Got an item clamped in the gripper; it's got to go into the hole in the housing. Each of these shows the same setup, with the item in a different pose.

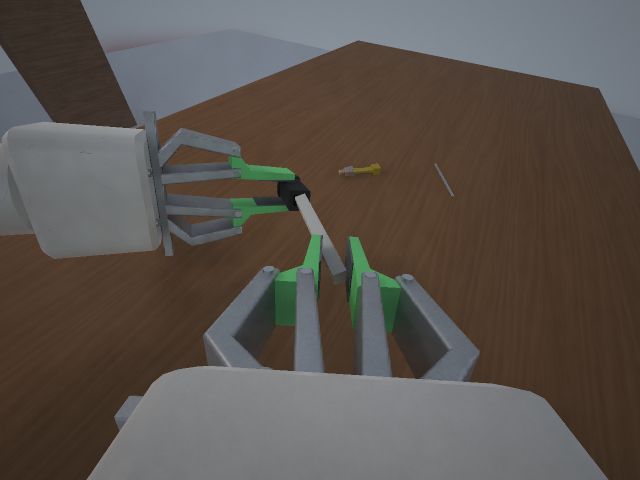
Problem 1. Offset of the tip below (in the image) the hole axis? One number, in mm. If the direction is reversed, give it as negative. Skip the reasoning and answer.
-2.7
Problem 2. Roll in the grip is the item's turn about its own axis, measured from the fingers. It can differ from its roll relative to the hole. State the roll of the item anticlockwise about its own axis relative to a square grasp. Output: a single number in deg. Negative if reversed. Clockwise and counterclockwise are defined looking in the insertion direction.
14
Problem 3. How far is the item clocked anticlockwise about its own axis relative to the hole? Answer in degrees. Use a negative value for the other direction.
22
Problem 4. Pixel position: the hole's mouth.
[299, 201]

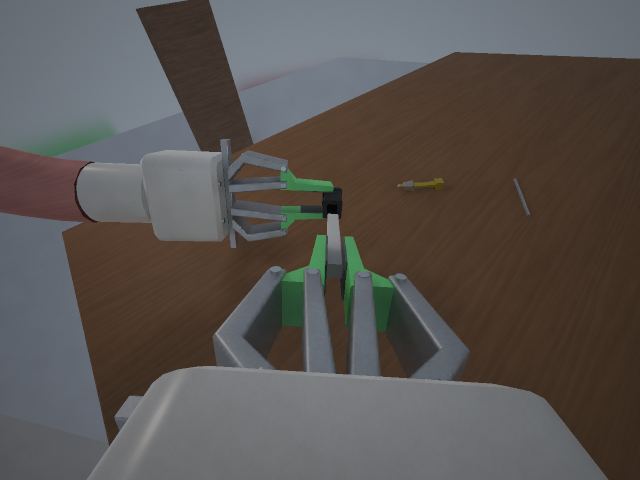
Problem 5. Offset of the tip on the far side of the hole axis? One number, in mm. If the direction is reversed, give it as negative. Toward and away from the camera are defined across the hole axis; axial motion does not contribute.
0.0
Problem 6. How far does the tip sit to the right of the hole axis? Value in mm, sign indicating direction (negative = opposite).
0.0
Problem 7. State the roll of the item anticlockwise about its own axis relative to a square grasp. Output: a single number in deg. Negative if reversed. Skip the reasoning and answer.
0
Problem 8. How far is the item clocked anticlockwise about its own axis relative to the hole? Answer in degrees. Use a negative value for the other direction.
0
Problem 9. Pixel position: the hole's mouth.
[332, 209]

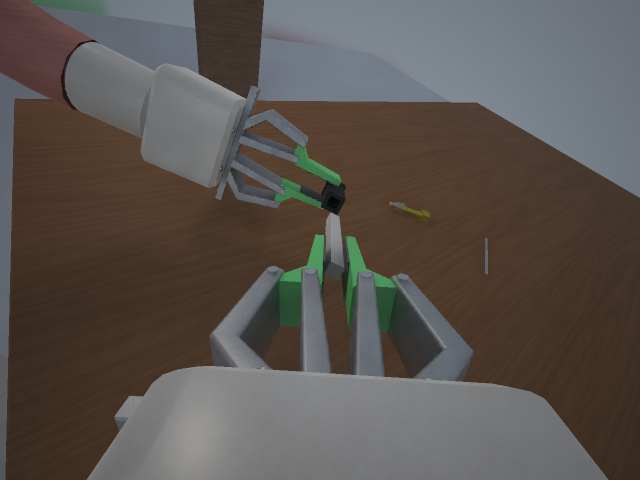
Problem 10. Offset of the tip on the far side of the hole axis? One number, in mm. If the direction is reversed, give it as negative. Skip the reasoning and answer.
4.8
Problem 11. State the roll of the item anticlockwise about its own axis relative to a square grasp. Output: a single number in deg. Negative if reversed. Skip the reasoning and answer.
-25
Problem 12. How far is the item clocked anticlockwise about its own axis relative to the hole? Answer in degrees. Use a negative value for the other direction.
-2
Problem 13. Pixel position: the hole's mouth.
[333, 203]

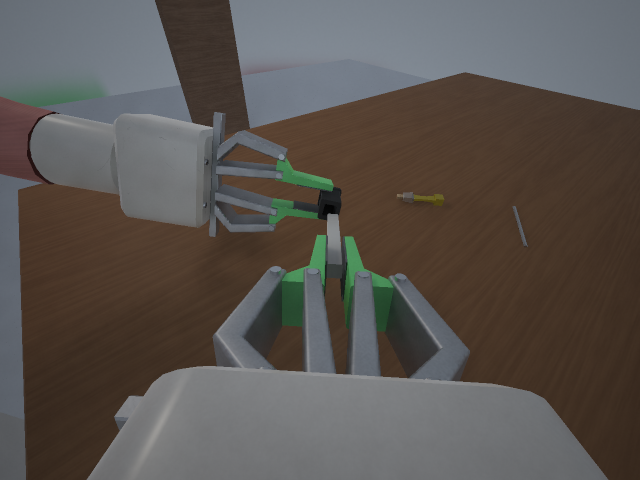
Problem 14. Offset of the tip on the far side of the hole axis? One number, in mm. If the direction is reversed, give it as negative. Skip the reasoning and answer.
6.4
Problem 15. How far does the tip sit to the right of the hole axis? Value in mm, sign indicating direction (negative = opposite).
2.5
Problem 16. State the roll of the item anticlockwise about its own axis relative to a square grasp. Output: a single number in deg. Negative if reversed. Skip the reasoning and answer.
0
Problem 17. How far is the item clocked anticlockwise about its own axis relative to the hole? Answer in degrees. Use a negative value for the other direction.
9
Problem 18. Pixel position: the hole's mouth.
[329, 210]

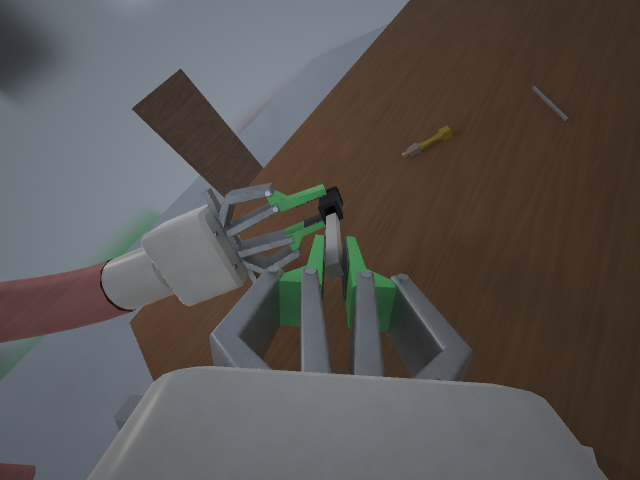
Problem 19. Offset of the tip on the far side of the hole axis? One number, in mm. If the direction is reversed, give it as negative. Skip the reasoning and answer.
3.5
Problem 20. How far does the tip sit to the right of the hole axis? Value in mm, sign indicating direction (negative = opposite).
1.4
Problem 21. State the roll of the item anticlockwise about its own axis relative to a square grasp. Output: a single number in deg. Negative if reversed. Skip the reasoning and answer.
25
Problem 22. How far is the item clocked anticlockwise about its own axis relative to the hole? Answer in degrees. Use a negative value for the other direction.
1
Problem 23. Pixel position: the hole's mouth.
[330, 212]

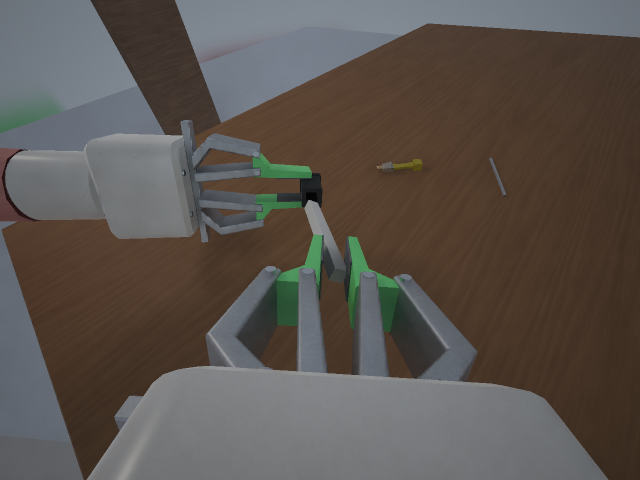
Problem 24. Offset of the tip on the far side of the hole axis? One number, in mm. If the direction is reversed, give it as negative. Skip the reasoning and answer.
1.0
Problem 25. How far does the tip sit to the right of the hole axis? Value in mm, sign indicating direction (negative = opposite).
-1.3
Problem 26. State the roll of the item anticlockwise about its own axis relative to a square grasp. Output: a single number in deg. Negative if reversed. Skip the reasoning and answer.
-24
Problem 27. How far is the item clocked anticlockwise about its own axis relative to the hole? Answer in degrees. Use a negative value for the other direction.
-23
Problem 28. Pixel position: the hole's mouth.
[311, 198]
